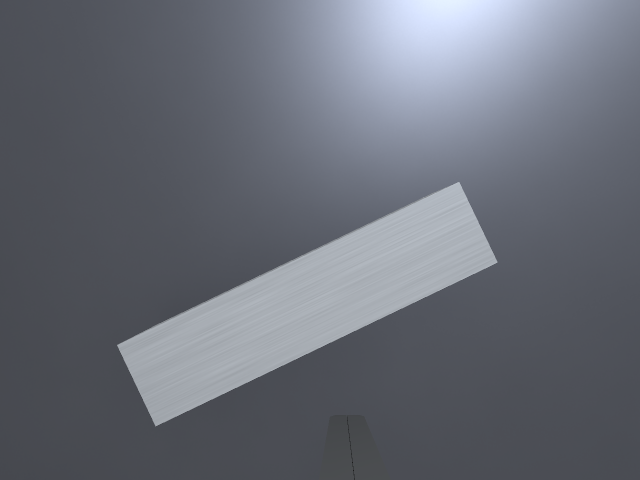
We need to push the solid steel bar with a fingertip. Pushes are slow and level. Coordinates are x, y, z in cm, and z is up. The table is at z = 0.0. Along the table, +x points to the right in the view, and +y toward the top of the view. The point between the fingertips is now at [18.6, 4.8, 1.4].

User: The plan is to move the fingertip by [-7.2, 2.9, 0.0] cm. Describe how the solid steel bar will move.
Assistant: It slides, and turns clockwise by about 15° (seen from above).

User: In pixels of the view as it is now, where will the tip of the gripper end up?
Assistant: [160, 344]
